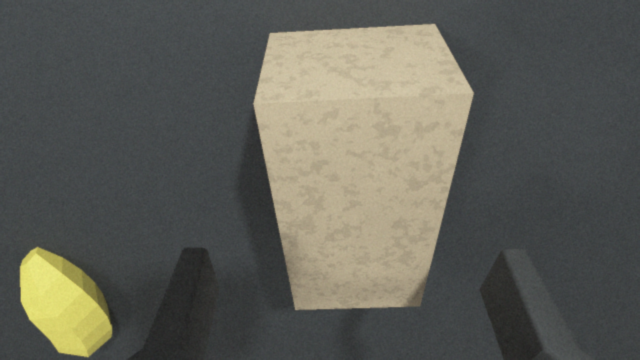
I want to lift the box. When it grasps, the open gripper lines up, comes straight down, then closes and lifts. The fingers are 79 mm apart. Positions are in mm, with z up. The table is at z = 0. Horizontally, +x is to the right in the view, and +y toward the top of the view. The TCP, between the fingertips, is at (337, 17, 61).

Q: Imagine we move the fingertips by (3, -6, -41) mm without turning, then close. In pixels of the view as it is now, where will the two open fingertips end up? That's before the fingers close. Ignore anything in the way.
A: (248, 184) and (458, 185)

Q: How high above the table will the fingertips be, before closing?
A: 20 mm

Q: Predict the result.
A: It's held firmly, and lifts cleanly.
